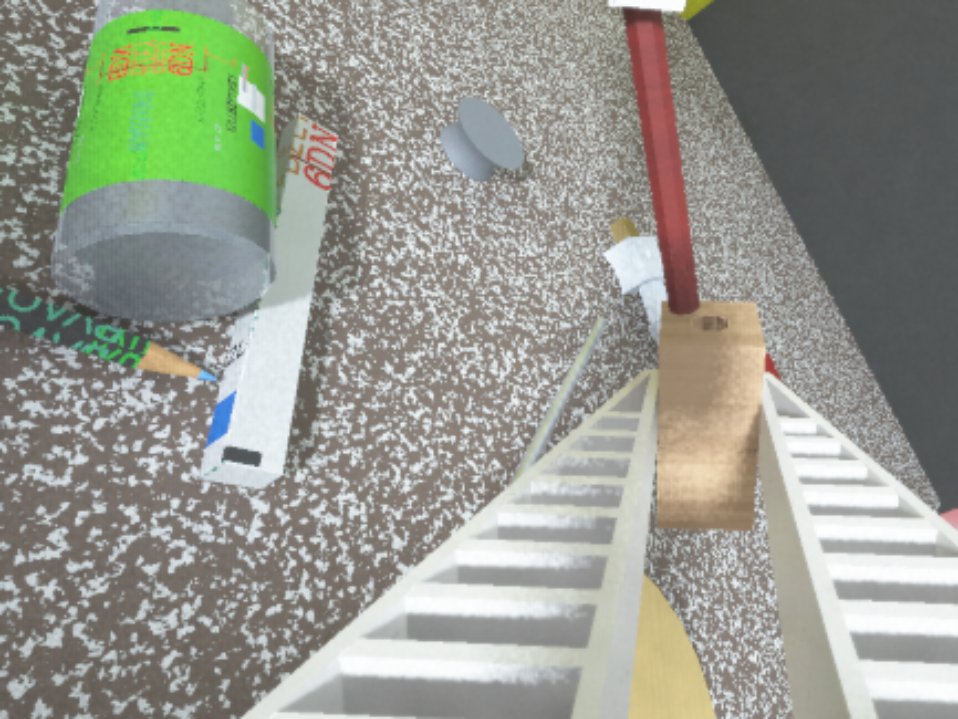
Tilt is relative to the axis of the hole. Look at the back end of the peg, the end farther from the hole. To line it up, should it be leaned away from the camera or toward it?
Away

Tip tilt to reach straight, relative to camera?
6° toward the camera.

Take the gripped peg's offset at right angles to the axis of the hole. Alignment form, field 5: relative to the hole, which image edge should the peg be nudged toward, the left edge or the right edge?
Right edge

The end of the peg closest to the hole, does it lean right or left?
It leans right.

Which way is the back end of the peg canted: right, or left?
It's canted left.

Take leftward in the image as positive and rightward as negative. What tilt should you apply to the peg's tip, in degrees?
8°
